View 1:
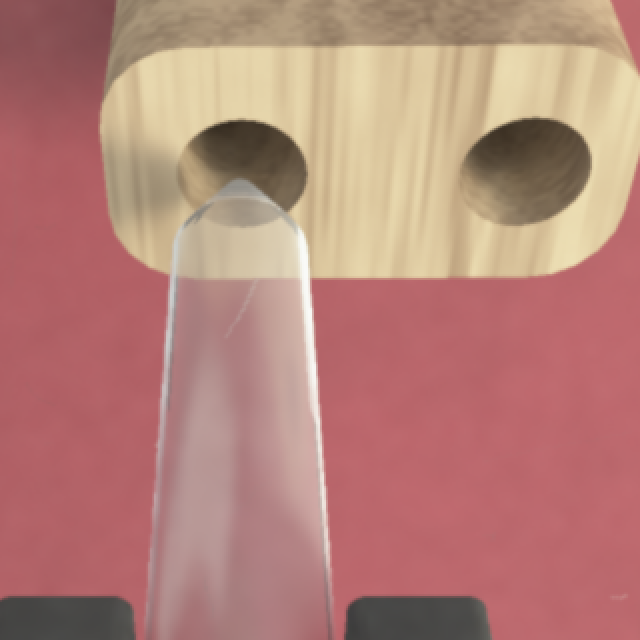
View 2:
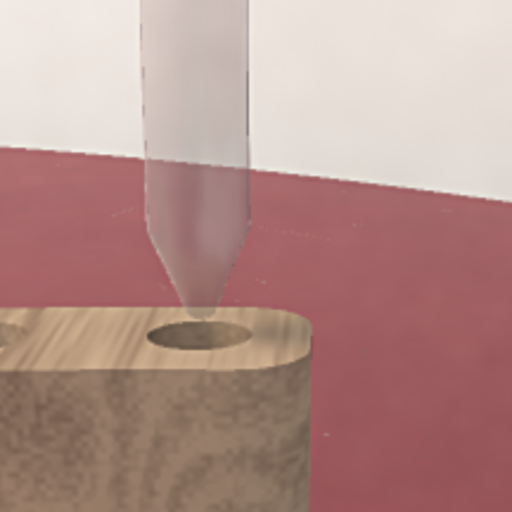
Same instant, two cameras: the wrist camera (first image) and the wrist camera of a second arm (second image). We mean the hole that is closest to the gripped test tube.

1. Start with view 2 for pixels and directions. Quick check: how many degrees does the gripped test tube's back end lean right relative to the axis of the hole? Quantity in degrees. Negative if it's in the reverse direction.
-1
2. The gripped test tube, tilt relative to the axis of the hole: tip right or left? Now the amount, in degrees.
right, 1°
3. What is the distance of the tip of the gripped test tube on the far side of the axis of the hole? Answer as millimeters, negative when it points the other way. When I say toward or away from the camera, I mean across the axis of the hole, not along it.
0.3
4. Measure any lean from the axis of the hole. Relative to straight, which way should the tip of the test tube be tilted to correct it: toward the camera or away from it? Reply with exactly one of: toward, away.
toward
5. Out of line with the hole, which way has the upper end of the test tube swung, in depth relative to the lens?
Toward the lens
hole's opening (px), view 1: (242, 175)
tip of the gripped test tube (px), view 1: (239, 193)
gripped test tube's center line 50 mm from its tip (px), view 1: (239, 469)
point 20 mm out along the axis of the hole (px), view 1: (241, 279)
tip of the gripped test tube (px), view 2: (201, 314)
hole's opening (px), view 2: (199, 334)
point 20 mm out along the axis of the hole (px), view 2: (198, 207)
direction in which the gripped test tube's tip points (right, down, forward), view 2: [-0.02, 0.85, 0.52]
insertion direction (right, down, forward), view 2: [-0.02, 0.90, 0.43]
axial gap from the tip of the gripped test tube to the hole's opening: 3.2 mm
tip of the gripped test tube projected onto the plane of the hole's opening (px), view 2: (201, 334)
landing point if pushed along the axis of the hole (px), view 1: (240, 177)
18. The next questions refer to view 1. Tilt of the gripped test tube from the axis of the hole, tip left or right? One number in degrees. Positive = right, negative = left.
0
